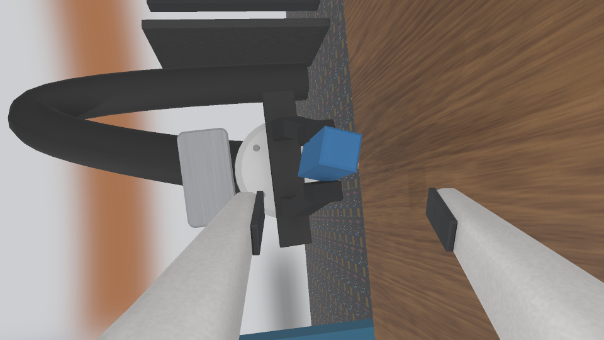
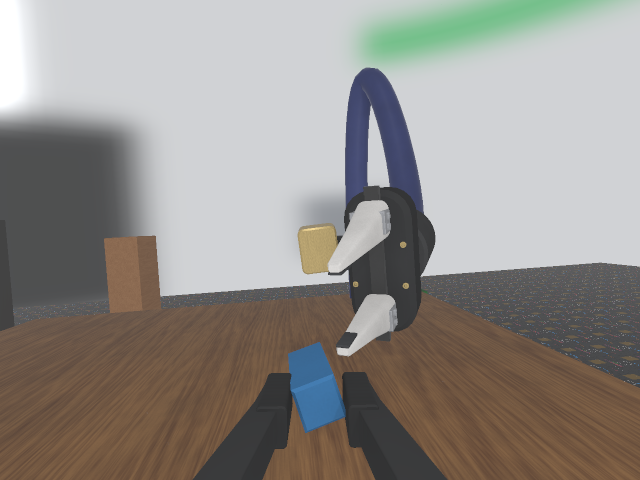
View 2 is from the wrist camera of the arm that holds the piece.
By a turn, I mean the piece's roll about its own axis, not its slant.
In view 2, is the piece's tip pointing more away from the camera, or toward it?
away

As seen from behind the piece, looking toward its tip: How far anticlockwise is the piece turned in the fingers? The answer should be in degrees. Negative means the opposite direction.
+18

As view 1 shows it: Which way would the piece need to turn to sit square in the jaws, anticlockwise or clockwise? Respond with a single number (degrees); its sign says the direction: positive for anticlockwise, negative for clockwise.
+18

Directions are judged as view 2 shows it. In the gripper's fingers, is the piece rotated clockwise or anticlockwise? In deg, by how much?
anticlockwise, 18 degrees

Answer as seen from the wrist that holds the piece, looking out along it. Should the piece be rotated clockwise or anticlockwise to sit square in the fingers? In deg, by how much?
clockwise, 18 degrees
